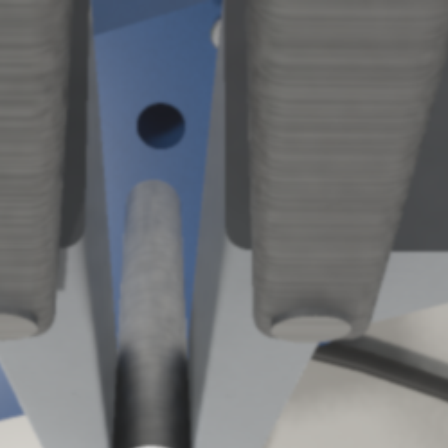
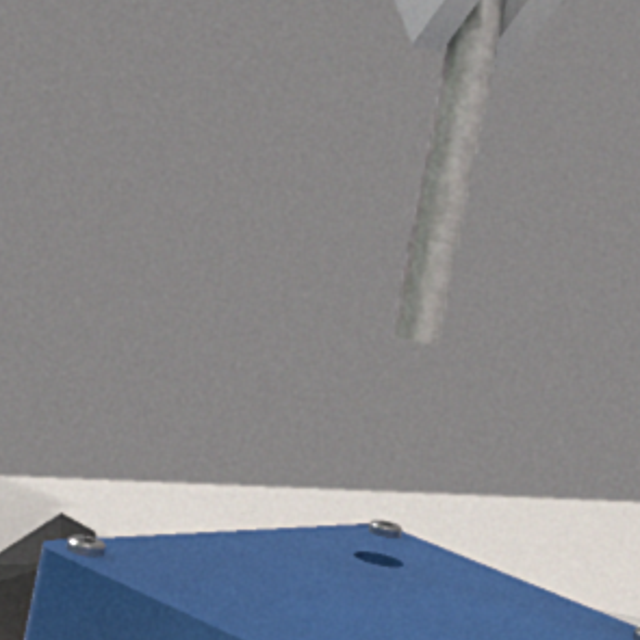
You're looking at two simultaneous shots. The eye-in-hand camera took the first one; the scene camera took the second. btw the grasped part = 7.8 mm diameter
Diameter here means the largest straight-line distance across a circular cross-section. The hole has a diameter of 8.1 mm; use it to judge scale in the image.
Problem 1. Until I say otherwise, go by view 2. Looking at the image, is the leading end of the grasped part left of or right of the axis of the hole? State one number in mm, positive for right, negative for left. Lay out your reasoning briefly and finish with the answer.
Tip at [414, 340], hole at [378, 559]
Gap along the axis ≈ 34.9 mm
Pushed straight in, it lands at [368, 552]
Its miss has a component of 12.1 px left
Scale that way ≈ 6.34 px/mm
Offset = 12.1 / 6.34 = 1.9 mm
Answer: -1.9
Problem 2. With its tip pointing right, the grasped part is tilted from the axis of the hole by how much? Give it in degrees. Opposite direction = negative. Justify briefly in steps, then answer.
Tip at [414, 340]
50 mm back along its center line: [476, 24]
If it were straight, that would be at [484, 24]
The difference has a component of 7.6 px left
At about 6.52 px/mm, that's 7.6 / 6.52 = 1.2 mm
Its tail end leans asin(1.2 / 50) = 1° that way, so its tip points right
Answer: 1
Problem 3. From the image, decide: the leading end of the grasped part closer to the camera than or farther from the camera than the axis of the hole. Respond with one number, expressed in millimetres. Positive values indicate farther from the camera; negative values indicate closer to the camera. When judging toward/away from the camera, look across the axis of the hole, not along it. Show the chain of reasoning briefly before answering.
View 2: tip at [414, 340], hole at [378, 559]
View 1: tip at [153, 206], hole at [160, 126]
Let g be the gap along the axis, d the offset away from view 2's camera, and s the offset to the right in view 2
s ≈ -1.9 mm
In view 2 it looks 34.6 mm out along the axis: 0.97 g + 0.23 d = 34.6
In view 1 it looks 10.8 mm out along the axis: 0.41 g - 0.8 d + 0.45 s = 10.8
Solving: g = 34.9 mm, d = 3.3 mm
Answer: 3.3
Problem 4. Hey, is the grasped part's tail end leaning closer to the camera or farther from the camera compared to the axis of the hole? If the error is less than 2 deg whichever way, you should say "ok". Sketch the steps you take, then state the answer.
If it were straight, the grasped part would be seen about 82° from end-on
It's seen about 88° from end-on
Its tail end leans 88 - 82 = 6° farther from the camera, so its tip points closer to the camera
Answer: Farther
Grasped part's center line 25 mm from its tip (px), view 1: [152, 283]
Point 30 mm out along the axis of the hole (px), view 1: [153, 213]
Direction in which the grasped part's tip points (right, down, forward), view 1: [0.00, -0.56, 0.83]
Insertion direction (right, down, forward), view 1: [0.04, -0.64, 0.76]
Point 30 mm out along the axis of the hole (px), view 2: [419, 375]
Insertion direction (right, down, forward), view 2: [-0.22, 0.96, 0.17]
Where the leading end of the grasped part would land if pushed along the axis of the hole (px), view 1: [162, 104]
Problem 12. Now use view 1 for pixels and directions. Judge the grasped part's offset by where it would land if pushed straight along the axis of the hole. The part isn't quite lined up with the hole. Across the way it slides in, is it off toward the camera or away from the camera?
toward
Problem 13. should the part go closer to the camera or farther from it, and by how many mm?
farther from the camera, 3.7 mm
